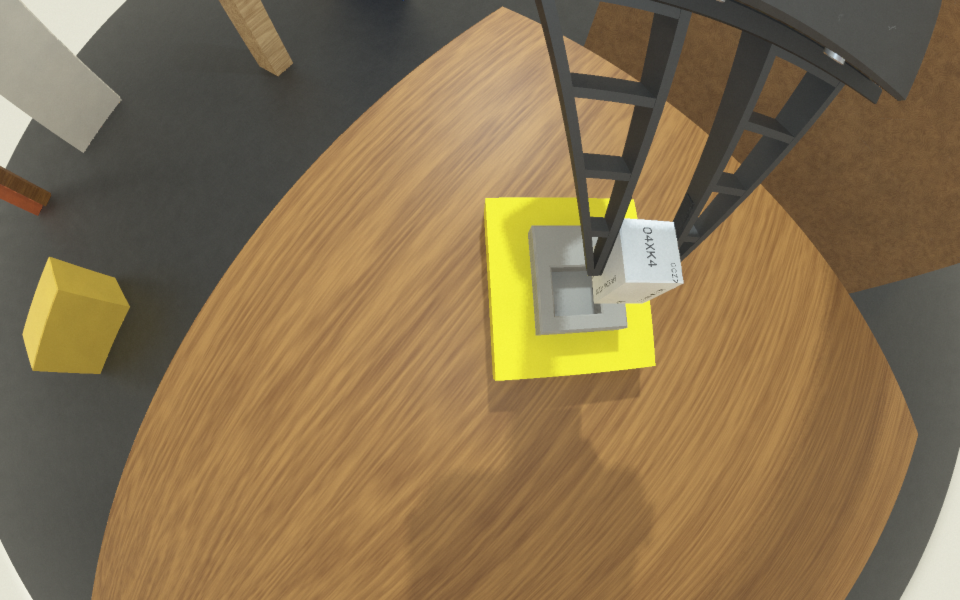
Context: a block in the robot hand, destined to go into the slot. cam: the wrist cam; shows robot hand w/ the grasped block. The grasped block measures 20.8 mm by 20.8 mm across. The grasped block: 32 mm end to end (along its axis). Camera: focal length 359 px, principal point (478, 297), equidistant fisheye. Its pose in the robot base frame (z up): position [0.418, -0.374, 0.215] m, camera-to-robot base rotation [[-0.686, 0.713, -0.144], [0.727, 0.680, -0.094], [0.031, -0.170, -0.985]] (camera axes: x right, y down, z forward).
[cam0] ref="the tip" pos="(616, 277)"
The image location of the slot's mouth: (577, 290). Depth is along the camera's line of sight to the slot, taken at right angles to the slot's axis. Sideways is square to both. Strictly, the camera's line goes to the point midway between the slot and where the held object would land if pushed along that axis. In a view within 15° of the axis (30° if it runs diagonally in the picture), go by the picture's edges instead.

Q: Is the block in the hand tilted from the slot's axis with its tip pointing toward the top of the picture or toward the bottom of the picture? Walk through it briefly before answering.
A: Tip at (616, 277)
30 mm back along its center line: (649, 252)
If it were straight, that would be at (652, 256)
The difference has a component of 5.5 px toward the top of the picture
At about 3.16 px/mm, that's 5.5 / 3.16 = 1.7 mm
Its rear end leans asin(1.7 / 30) = 3° that way, so its tip points toward the bottom of the picture
So: Down

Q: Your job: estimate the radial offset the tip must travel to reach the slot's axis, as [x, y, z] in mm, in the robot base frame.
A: [1.7, -4.8, 0.0]

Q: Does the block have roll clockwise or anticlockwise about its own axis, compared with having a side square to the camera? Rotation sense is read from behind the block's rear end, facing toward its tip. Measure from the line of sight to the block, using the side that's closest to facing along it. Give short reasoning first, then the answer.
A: Across its tip, its midline runs from (613, 253) to (618, 302)
Square to the camera, that would run from (601, 257) to (630, 298)
So it's rolled about 34° clockwise
So: Clockwise

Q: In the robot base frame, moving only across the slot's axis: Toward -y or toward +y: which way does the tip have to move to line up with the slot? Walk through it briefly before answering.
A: Move toward the bottom of the picture ≈ -4.1 mm, along [0.30, 0.95, 0.00]
Move further from the camera ≈ -3.0 mm, along [-0.95, 0.30, 0.00]
y: -4.1 × 0.95 + -3.0 × 0.3 = -4.8 mm
So: -y

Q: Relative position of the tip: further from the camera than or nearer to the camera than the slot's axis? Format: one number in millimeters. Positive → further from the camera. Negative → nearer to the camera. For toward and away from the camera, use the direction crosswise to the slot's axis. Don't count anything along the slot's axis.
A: 3.0

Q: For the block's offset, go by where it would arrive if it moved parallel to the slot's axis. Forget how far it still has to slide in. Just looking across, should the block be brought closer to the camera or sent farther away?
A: closer

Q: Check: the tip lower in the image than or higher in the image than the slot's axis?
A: Lower

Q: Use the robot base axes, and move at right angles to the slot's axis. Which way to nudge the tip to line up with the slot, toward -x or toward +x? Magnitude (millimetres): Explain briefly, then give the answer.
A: Move toward the bottom of the picture ≈ -4.1 mm, along [0.30, 0.95, 0.00]
Move further from the camera ≈ -3.0 mm, along [-0.95, 0.30, 0.00]
x: -4.1 × 0.3 + -3.0 × -0.95 = 1.6 mm
So: 1.6 mm +x
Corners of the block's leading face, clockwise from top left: (590, 253), (635, 254), (640, 302), (594, 302)
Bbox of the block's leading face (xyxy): [590, 253, 640, 302]
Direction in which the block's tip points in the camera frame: [0.00, 0.22, 0.98]
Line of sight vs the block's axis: 27°
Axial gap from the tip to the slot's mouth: 37.5 mm
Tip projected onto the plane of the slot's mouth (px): (586, 294)
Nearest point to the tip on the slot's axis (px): (605, 272)
